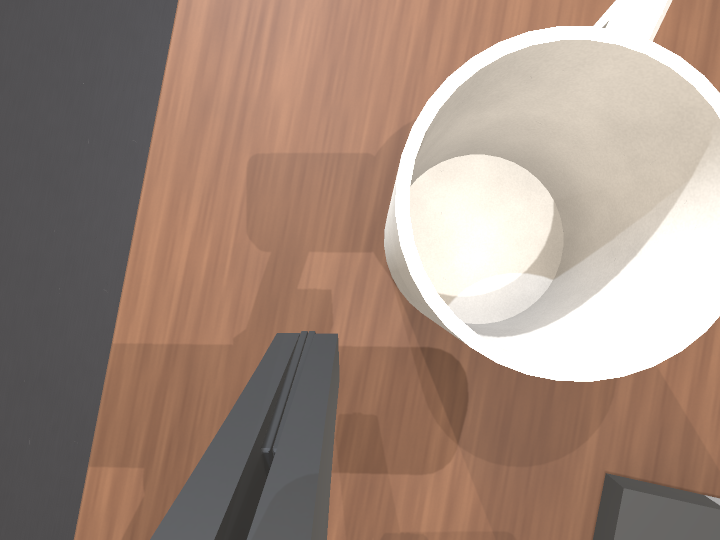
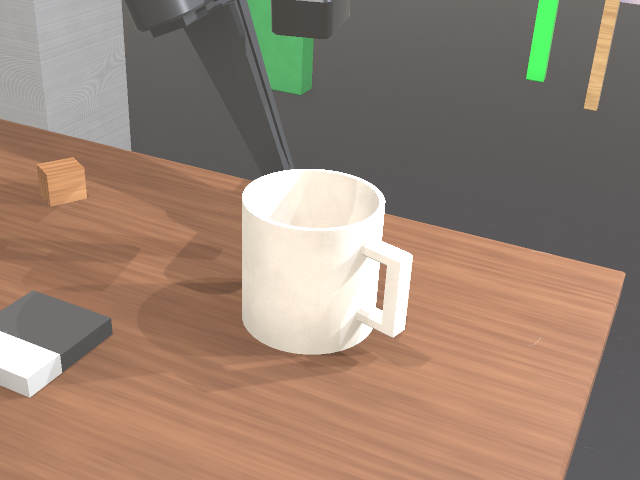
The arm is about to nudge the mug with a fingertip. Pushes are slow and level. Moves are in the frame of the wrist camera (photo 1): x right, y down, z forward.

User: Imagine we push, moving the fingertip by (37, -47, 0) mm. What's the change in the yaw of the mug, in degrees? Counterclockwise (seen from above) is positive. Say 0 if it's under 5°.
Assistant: -18

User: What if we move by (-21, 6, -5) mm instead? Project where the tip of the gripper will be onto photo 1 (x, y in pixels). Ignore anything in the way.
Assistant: (235, 376)

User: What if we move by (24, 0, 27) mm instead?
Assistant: (381, 335)

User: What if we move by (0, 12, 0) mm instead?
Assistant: (310, 390)

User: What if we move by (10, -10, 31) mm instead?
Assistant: (347, 309)

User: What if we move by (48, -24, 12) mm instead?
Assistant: (454, 273)

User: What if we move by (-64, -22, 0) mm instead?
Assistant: (103, 281)

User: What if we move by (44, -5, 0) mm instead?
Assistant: (453, 335)

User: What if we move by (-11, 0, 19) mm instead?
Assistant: (285, 340)
